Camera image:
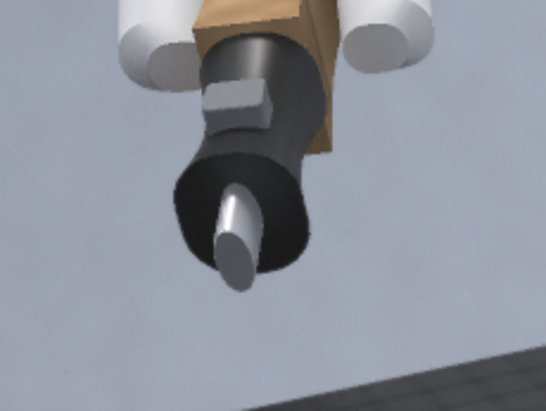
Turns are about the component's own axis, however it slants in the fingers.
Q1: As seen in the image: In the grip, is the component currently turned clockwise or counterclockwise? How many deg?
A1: counterclockwise, 4°
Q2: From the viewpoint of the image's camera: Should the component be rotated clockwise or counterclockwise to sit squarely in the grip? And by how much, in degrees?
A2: clockwise, 4°
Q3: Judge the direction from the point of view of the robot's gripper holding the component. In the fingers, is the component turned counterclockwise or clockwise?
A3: clockwise
